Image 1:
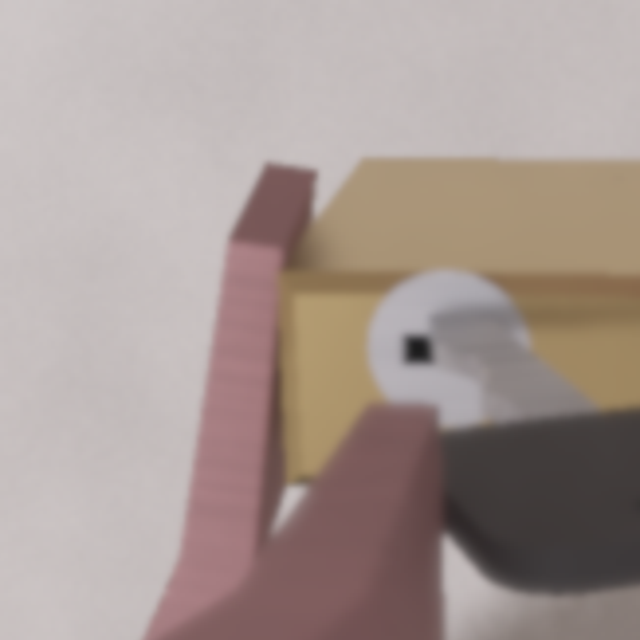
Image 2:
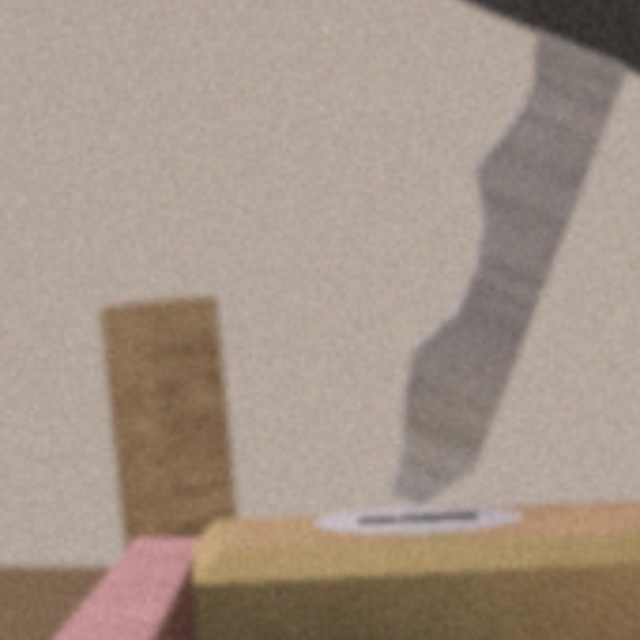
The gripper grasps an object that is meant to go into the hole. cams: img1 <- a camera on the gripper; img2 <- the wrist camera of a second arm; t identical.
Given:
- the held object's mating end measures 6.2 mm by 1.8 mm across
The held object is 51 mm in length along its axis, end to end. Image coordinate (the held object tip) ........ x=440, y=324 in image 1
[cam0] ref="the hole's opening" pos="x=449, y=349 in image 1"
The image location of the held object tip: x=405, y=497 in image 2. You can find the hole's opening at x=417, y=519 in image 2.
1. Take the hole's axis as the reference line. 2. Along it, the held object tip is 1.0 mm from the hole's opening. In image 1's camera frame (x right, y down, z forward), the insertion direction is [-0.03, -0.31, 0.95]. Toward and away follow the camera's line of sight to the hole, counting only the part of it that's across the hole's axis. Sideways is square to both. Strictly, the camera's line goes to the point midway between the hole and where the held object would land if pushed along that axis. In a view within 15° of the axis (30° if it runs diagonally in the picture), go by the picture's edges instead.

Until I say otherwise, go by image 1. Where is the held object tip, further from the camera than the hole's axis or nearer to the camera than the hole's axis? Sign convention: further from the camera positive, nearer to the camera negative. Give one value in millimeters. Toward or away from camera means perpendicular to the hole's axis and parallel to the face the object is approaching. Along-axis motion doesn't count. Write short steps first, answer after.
Image 1: tip at x=440, y=324, hole at x=449, y=349
Image 2: tip at x=405, y=497, hole at x=417, y=519
Let g be the gap along the axis, d the offset away from image 1's camera, and s the offset to the right in image 1
s ≈ -1.3 mm
In image 1 it looks -1.5 mm out along the axis: 0.29 g + 0.96 d + 0.01 s = -1.5
In image 2 it looks 1.3 mm out along the axis: 0.99 g - 0.12 d - 0.04 s = 1.3
Solving: g = 1.0 mm, d = -1.9 mm
Answer: -1.9
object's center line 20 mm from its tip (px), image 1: x=525, y=399
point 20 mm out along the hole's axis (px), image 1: x=417, y=428
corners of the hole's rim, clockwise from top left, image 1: x=402, y=332, x=494, y=333, x=495, y=366, x=403, y=365
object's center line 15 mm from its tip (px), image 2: x=495, y=259
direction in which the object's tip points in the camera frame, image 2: [-0.36, 0.93, 0.10]
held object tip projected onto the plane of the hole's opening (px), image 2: x=405, y=515
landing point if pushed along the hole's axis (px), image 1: x=441, y=320
